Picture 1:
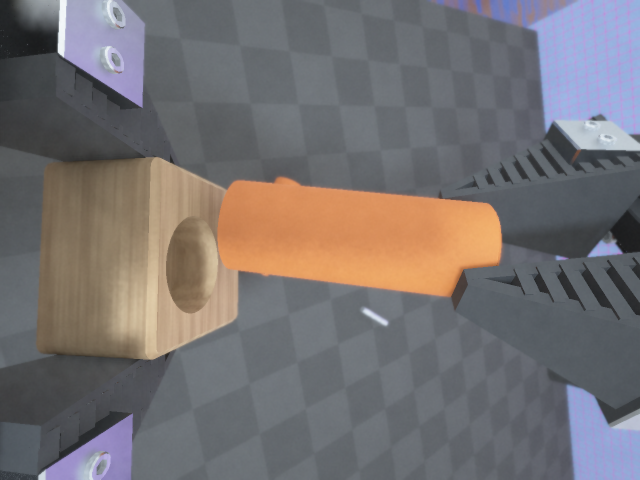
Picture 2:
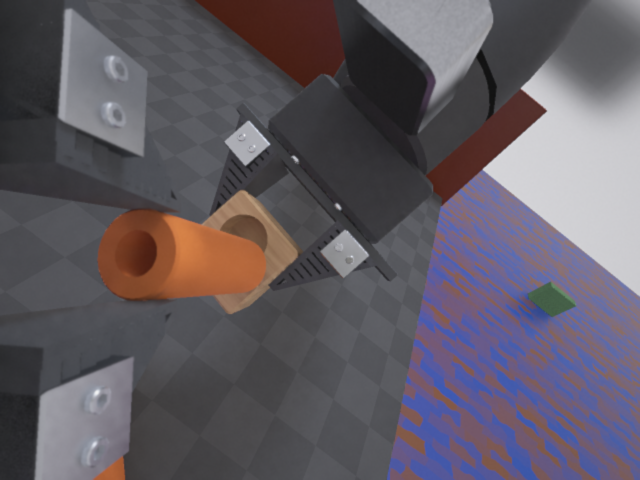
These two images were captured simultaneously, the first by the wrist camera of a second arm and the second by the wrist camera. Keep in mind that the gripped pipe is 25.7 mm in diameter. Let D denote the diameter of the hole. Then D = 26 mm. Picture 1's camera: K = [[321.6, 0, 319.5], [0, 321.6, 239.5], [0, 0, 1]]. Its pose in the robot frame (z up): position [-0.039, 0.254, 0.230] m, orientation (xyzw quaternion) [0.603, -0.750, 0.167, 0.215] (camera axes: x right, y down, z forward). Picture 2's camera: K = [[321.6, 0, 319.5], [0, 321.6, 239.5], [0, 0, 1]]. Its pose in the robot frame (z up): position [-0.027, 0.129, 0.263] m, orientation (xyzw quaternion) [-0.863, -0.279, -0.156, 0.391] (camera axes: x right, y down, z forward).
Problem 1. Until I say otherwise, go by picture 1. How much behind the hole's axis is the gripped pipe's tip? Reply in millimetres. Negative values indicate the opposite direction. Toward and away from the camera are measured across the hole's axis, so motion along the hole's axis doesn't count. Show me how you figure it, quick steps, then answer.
Picture 1: tip at (237, 225), hole at (195, 264)
Picture 2: tip at (240, 265), hole at (242, 239)
Let g be the gap along the axis, d the offset away from picture 1's camera, and s the offset downward in picture 1
s ≈ -10.8 mm
In picture 1 it looks 10.8 mm out along the axis: 0.87 g + 0.49 d + 0.03 s = 10.8
In picture 2 it looks 12.3 mm across the axis (down is positive): 0.82 d - 0.57 s = 12.3
Solving: g = 8.6 mm, d = 7.5 mm
Answer: 7.5
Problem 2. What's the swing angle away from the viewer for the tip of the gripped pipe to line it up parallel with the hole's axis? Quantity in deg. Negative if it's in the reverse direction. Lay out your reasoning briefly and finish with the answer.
If it were straight, the gripped pipe would be seen about 67° from end-on
It's seen about 69° from end-on
Its tail end leans 69 - 67 = 2° away from the viewer, so its tip points toward the viewer
Answer: 2
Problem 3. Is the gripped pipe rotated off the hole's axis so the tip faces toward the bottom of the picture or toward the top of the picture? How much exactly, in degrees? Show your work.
Tip at (237, 225)
50 mm back along its center line: (413, 244)
If it were straight, that would be at (415, 222)
The difference has a component of 21.6 px toward the bottom of the picture
At about 3.72 px/mm, that's 21.6 / 3.72 = 5.8 mm
Its tail end leans asin(5.8 / 50) = 7° that way, so its tip points toward the top of the picture
Answer: 7° up
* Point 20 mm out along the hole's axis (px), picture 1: (267, 264)
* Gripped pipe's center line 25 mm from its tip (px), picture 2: (214, 262)
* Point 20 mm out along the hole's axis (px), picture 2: (228, 236)
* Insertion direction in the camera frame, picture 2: [0.08, 0.07, 0.99]
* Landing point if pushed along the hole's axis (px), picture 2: (246, 265)
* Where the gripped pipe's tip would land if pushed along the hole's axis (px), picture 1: (209, 225)
